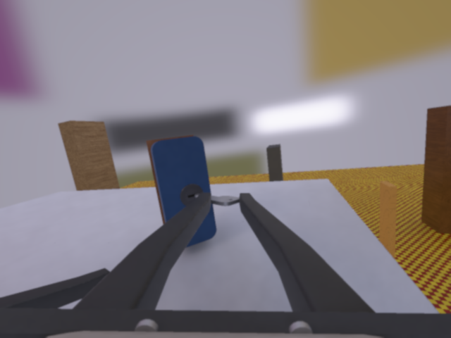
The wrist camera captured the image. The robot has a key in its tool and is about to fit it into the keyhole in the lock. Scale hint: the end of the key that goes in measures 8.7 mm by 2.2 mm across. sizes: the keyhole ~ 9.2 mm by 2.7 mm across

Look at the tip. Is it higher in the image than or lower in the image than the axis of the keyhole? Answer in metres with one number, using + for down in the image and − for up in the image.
-0.0004

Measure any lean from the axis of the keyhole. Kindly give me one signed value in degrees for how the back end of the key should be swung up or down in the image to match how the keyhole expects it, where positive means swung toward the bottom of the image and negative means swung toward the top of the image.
+3°

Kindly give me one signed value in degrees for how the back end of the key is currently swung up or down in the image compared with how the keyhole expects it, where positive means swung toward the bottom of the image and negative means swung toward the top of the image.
-3°

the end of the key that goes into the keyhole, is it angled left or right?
left

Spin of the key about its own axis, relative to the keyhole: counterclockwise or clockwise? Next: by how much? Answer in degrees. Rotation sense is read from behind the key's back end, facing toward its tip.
Hard to tell from this view: probably between 29° clockwise and 0°. I'd look again from closer, or from another side.

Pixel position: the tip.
(195, 195)

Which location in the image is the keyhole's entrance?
(192, 195)

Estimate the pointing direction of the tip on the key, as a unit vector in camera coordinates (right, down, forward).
[-0.74, -0.02, 0.68]

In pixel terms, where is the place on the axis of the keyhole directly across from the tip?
(192, 195)

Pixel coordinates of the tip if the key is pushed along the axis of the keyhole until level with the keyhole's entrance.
(195, 194)
